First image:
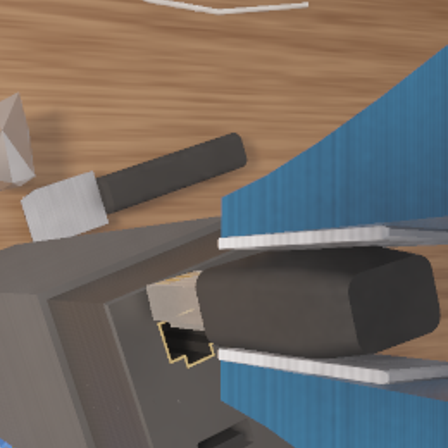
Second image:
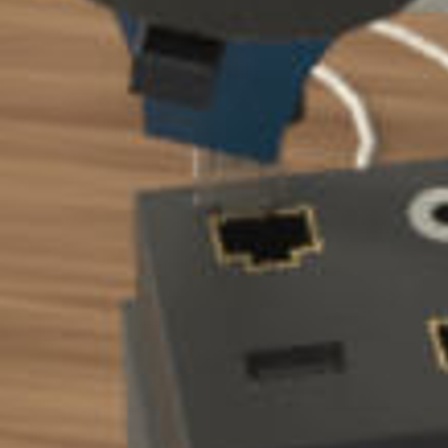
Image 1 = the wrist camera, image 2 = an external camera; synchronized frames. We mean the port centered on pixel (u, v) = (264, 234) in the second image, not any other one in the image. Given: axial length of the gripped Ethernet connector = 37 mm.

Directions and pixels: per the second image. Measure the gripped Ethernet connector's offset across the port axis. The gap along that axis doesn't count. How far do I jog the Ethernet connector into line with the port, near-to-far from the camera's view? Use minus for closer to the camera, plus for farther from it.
-7.8 mm
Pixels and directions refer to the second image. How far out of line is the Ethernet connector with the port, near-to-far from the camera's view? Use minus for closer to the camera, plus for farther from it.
+7.8 mm
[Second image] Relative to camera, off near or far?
Far
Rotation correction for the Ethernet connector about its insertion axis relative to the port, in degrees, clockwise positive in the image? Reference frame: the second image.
-6
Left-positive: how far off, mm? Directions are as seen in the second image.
3.3 mm
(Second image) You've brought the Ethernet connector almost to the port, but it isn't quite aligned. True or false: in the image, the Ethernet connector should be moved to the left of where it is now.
False
